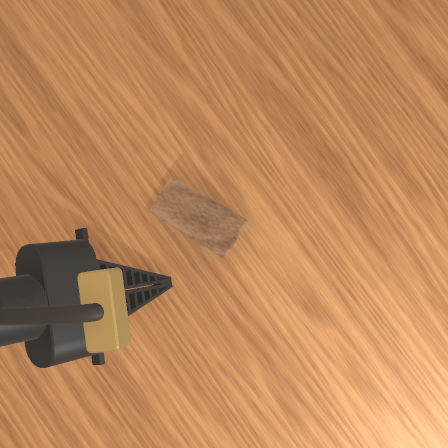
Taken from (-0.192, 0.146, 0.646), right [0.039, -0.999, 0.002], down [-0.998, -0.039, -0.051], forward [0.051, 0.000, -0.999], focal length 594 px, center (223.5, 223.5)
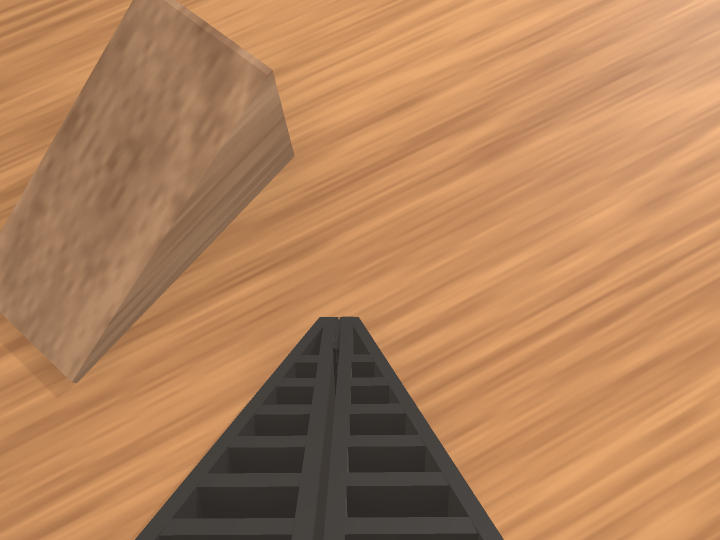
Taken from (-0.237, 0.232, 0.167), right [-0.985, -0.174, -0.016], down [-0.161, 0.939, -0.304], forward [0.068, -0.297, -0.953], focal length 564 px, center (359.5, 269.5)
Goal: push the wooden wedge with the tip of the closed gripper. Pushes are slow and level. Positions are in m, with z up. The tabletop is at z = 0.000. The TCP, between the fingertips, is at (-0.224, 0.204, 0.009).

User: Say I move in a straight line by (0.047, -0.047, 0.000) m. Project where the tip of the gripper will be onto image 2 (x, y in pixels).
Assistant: (221, 168)

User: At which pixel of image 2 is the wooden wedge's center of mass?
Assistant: (155, 166)

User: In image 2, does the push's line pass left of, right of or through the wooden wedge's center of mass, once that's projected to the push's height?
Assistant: Right of it

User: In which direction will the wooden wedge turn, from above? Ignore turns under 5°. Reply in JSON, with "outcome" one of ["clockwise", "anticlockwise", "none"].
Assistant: {"outcome": "anticlockwise"}

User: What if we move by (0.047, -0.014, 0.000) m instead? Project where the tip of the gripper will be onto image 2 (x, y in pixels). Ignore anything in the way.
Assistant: (192, 266)

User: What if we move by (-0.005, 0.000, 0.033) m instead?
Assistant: (355, 316)

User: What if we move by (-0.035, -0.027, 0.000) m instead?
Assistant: (476, 269)

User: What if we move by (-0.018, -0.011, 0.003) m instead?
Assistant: (407, 311)
